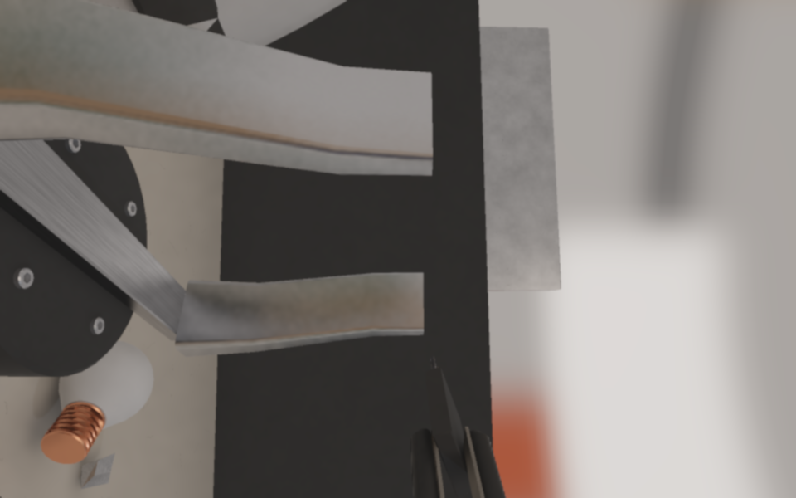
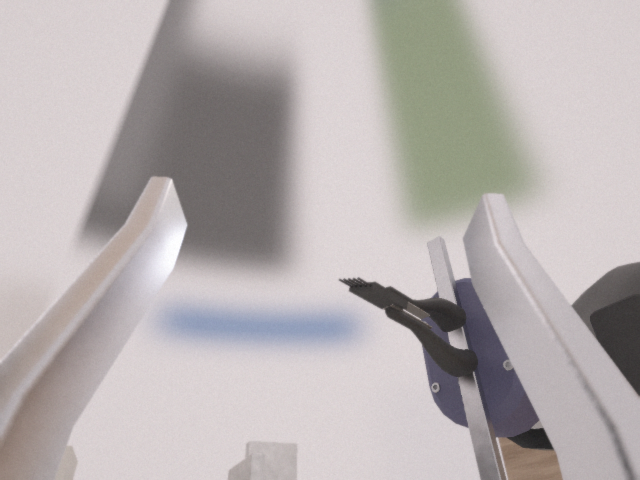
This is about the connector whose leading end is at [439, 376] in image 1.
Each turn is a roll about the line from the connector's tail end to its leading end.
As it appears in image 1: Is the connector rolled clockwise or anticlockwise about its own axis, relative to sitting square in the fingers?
Anticlockwise
